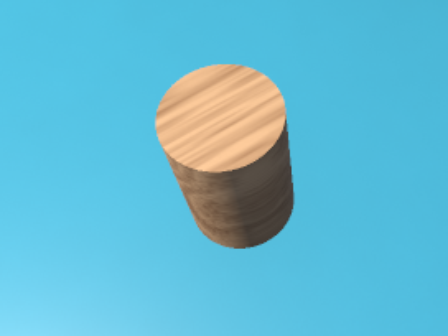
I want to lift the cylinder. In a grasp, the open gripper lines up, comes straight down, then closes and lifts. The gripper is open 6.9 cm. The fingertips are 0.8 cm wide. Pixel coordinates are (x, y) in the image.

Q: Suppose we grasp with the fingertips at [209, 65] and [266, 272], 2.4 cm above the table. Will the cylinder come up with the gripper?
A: Yes.
